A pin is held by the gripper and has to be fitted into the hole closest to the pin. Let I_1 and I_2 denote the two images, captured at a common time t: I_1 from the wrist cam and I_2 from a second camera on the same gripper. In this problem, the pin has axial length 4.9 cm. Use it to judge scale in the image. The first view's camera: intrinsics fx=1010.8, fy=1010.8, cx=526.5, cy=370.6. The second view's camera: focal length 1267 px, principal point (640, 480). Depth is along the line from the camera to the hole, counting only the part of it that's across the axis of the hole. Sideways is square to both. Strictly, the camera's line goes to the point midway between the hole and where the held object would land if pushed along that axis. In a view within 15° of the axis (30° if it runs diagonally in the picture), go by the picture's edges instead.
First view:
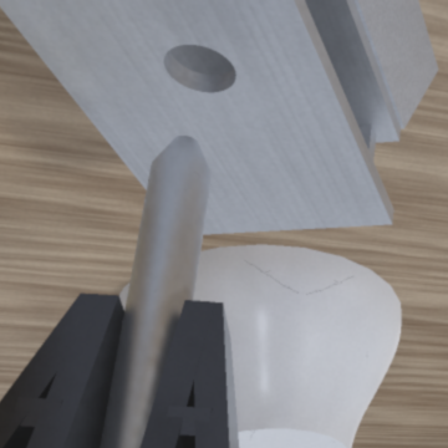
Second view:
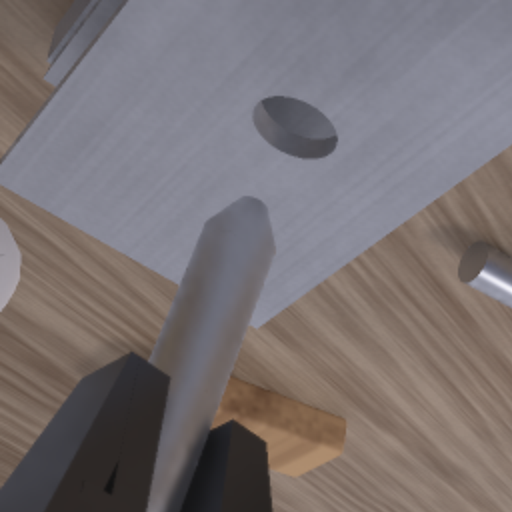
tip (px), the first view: (186, 142)
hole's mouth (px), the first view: (200, 69)
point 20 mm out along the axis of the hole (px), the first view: (175, 198)
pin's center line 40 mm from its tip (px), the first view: (136, 441)
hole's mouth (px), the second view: (295, 128)
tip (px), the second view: (253, 206)
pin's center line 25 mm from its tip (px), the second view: (171, 414)
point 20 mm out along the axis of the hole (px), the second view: (238, 277)
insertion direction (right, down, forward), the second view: [0.15, -0.86, 0.48]
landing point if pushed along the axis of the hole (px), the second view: (282, 130)
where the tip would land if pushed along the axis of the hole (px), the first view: (199, 76)
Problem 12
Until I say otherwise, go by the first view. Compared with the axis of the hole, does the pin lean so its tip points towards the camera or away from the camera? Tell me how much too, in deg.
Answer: towards, 1.1°
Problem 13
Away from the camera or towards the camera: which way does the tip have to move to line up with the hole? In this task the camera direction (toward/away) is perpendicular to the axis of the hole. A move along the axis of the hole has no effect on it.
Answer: towards
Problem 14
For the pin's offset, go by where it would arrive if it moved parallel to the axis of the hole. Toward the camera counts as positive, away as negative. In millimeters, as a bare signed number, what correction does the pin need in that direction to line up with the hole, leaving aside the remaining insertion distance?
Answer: 2
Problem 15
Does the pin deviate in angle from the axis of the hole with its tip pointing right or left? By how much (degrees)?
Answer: left, 1.2°
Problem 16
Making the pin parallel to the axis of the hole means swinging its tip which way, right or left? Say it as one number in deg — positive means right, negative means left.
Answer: 1.2
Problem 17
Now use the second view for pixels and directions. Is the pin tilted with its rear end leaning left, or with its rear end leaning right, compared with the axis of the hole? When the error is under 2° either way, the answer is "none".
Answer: none
